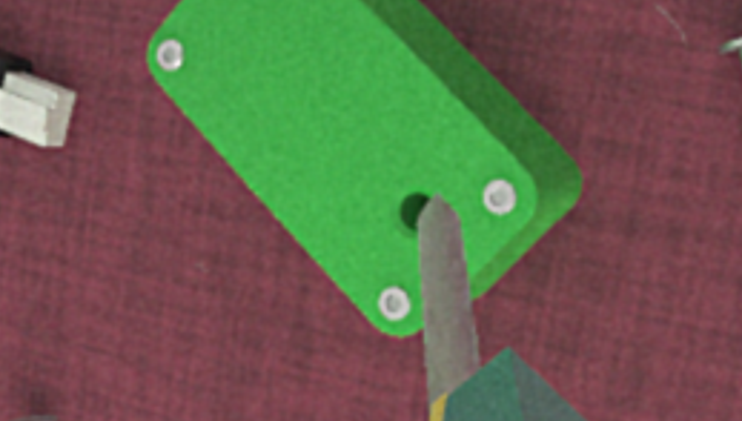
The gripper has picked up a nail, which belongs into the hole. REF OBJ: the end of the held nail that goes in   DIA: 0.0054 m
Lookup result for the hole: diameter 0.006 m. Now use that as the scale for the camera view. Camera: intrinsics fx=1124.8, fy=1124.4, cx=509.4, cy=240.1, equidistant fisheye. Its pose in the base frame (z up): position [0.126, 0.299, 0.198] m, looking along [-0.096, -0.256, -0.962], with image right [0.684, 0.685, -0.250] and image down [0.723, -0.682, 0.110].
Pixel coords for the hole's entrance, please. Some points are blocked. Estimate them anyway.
(415, 212)
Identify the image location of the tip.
(436, 195)
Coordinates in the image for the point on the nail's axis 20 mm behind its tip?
(443, 271)
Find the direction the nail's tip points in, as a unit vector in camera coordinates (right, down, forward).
[-0.10, -0.47, 0.88]
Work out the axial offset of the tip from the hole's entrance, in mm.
22.7
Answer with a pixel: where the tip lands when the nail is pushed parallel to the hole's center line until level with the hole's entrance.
(484, 184)
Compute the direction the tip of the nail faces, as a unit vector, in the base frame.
[-0.49, 0.03, -0.87]
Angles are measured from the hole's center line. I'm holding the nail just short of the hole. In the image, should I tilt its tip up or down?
Down
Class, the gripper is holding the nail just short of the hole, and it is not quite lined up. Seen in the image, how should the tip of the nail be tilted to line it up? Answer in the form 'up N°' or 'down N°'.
down 26°
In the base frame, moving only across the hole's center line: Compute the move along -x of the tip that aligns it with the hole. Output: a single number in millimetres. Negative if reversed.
4.6
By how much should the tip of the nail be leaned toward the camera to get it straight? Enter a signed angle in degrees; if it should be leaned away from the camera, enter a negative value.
15°
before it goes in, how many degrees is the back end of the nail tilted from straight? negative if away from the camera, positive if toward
+15°
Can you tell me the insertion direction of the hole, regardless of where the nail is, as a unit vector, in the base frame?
[0.00, 0.00, -1.00]
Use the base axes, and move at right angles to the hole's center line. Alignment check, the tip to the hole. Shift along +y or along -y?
-y
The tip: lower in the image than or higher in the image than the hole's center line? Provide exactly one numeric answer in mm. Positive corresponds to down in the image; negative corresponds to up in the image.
-1.6
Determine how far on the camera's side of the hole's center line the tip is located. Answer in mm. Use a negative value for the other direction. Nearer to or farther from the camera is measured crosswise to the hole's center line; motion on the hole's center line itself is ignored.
11.7
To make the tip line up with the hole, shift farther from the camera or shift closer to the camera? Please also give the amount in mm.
11.7 mm farther
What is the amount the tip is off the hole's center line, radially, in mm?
11.8
